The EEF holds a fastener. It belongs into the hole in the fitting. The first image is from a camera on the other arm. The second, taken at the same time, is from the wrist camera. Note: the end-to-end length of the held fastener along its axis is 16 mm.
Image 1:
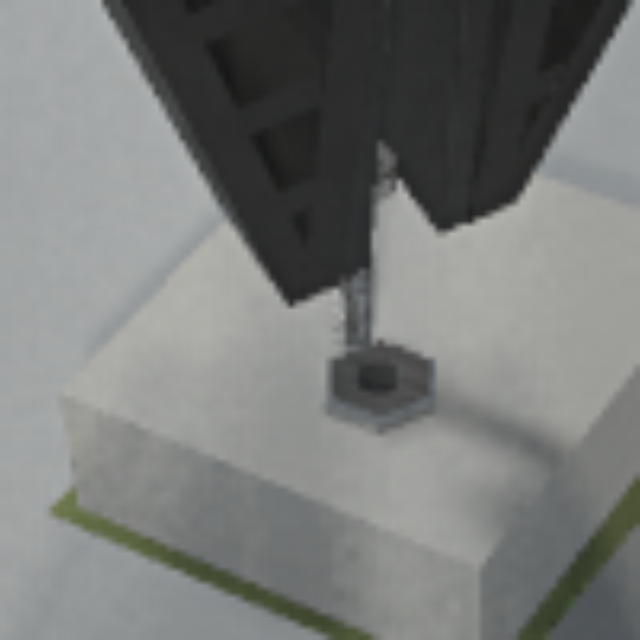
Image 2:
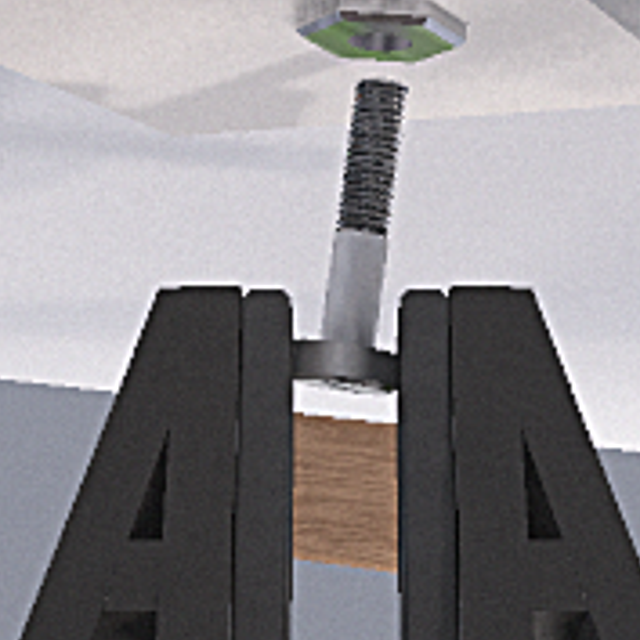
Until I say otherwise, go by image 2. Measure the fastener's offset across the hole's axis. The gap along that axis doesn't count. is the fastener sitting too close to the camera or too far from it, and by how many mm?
too far from the camera, 3.3 mm
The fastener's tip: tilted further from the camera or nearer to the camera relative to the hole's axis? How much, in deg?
Nearer, 0.5°
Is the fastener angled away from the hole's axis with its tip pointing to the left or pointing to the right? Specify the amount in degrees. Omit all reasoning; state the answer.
Right, 4.4°
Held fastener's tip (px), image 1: [352, 338]
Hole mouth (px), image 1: [379, 377]
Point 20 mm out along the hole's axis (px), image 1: [368, 161]
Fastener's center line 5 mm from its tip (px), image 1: [353, 285]
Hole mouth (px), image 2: [379, 42]
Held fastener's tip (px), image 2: [382, 84]
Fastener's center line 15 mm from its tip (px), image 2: [344, 363]
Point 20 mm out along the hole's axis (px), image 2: [357, 433]
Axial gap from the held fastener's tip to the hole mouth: 1.4 mm
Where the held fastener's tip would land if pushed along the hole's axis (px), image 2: [384, 59]
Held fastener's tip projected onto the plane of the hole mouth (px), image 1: [353, 352]
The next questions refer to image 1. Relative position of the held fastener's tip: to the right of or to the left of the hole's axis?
Left
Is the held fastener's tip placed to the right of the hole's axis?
No
